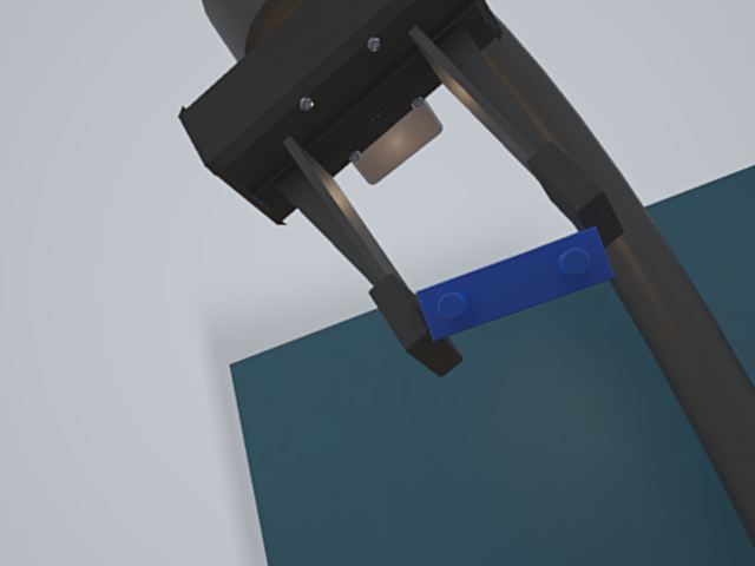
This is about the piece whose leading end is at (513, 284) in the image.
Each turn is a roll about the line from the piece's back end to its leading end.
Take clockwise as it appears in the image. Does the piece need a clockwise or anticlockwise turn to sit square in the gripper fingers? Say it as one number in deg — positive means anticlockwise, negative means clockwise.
+19
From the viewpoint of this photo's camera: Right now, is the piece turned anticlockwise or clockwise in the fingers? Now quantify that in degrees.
19° clockwise
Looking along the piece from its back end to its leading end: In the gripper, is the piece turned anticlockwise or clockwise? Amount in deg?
19° anticlockwise
